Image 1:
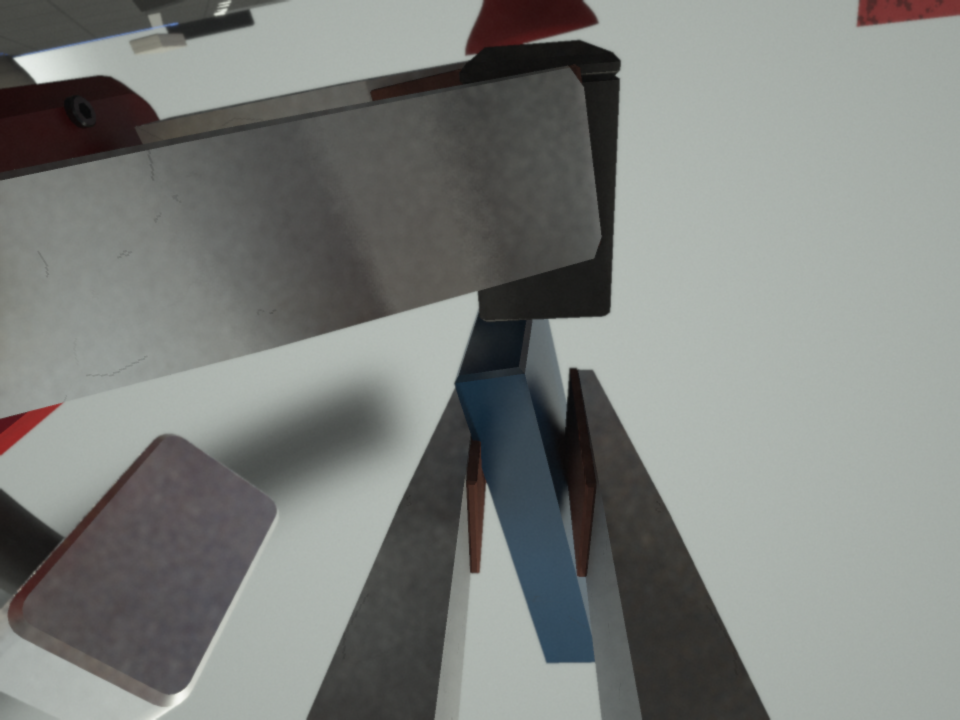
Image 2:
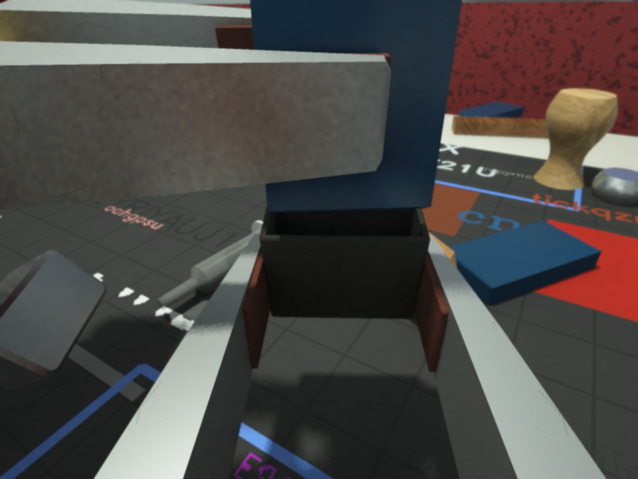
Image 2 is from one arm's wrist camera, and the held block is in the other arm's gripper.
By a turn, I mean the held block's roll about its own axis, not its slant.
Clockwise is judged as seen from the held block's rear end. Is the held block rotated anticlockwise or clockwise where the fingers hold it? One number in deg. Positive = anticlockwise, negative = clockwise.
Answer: 5
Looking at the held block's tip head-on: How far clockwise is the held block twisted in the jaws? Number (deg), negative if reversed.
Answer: 5
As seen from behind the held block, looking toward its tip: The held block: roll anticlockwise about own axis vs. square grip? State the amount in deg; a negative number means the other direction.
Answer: 5
